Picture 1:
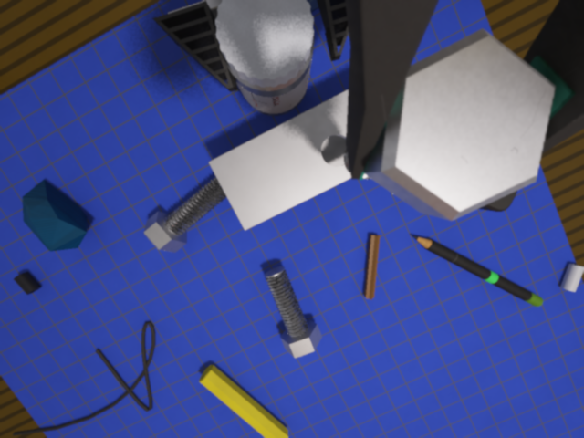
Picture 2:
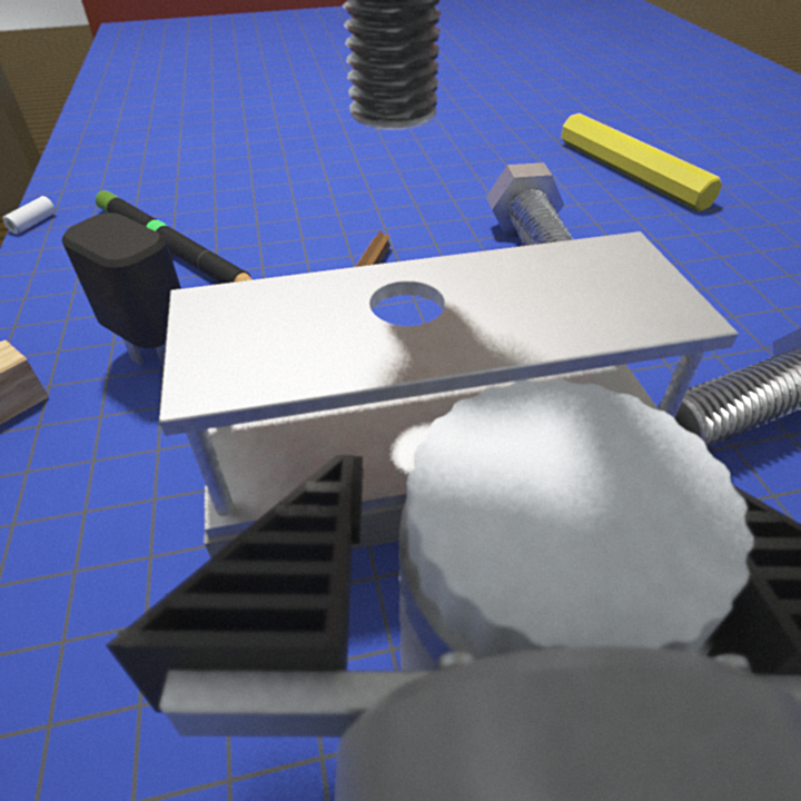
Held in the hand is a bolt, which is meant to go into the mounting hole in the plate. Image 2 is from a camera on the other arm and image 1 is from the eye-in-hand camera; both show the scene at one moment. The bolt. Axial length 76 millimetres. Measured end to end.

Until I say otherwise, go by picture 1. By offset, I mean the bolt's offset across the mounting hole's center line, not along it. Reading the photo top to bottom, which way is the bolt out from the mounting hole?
Toward the bottom

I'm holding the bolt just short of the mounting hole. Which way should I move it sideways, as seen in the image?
Left.

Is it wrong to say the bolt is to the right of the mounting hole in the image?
No
